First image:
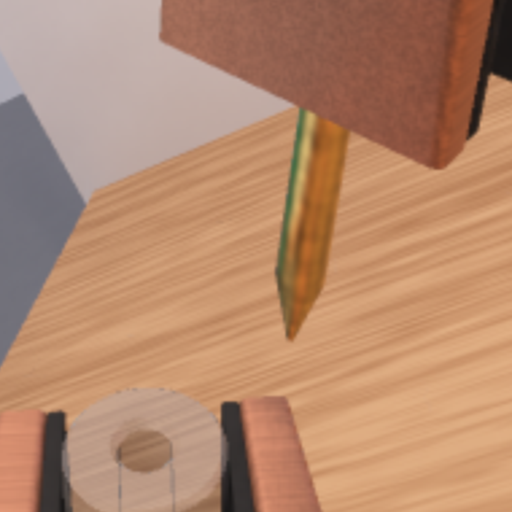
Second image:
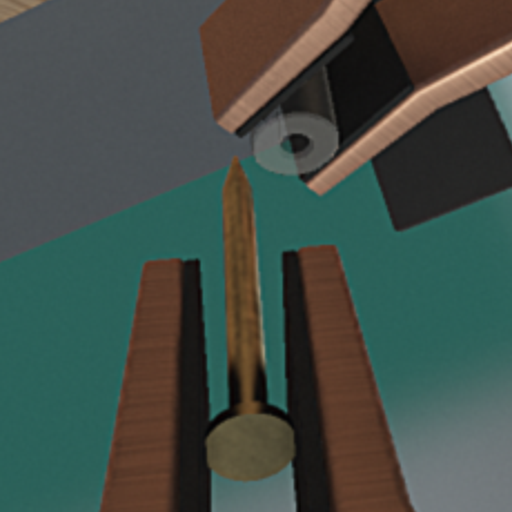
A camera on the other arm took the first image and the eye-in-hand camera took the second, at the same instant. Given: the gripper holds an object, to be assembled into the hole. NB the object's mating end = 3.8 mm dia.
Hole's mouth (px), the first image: [144, 443]
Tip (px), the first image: [290, 338]
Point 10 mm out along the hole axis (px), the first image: [140, 324]
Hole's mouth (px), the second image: [295, 146]
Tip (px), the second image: [235, 157]
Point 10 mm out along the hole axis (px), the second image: [304, 211]
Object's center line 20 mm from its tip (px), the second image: [242, 298]
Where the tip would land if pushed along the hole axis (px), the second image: [232, 113]
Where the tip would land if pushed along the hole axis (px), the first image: [290, 419]

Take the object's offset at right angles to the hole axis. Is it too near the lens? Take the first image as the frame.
No

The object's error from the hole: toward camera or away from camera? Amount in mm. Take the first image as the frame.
Away from camera, 2.5 mm.

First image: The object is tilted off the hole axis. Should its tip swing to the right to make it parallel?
Yes

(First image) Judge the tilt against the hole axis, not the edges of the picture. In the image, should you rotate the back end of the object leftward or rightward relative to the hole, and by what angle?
Leftward, 7°

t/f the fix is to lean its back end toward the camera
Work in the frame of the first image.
false

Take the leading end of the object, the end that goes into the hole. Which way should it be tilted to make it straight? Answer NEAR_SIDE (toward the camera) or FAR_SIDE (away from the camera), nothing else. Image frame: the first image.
NEAR_SIDE

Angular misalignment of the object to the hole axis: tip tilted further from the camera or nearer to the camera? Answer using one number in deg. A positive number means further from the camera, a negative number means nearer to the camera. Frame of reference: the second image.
9
